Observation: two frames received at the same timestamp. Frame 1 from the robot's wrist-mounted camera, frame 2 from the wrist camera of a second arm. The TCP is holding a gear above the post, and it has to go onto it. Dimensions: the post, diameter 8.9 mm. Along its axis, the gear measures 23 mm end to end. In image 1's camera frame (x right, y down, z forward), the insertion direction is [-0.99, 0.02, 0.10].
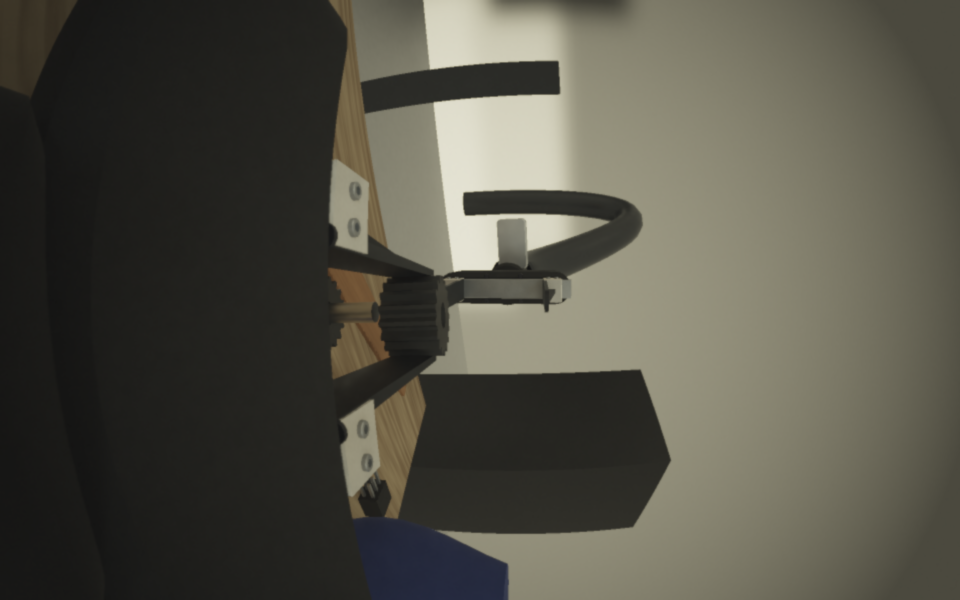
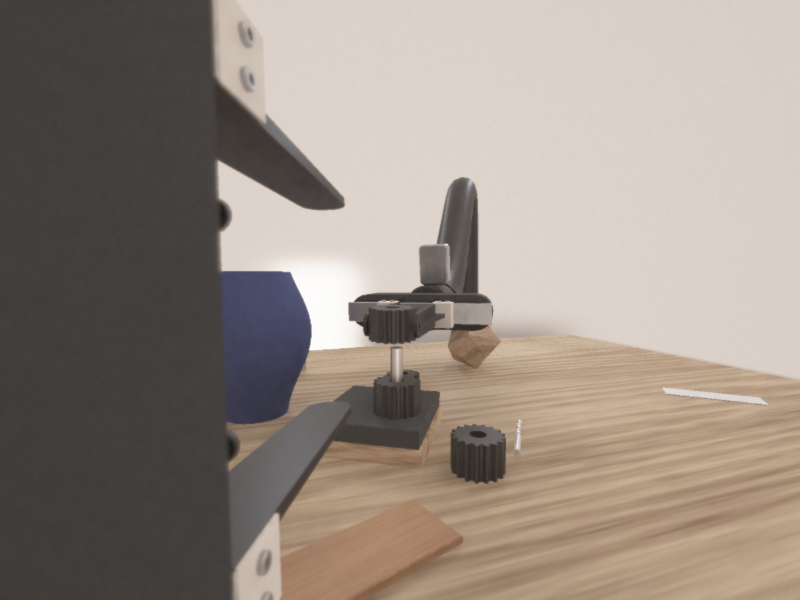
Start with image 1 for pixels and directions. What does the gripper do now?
Swing the gear's back end 3 degrees closer to the camera, pivoting on its leading end. Move the gear 2.3 mm up in the image and 2.2 mm closer to the camera. Then slide it straight on.
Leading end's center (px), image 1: [391, 317]
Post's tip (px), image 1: [375, 312]
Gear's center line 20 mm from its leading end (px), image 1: [437, 315]
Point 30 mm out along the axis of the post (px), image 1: [443, 310]
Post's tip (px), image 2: [396, 347]
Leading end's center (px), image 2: [392, 339]
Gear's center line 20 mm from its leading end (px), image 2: [392, 311]
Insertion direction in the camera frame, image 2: [0.00, 1.00, 0.06]
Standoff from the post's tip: 6.4 mm
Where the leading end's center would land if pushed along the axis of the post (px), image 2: [392, 348]
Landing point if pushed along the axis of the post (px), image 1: [377, 317]
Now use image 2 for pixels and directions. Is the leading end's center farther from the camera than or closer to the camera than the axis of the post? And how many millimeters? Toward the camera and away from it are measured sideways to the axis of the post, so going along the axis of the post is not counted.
Closer, 1.5 mm
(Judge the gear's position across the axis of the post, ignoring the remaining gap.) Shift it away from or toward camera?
Away
